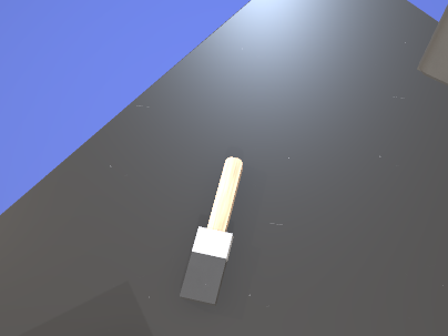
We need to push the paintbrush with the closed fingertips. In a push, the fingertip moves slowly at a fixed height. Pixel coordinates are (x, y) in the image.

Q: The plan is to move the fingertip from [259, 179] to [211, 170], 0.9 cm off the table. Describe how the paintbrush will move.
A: It slides, and turns counterclockwise by about 20° (seen from above).
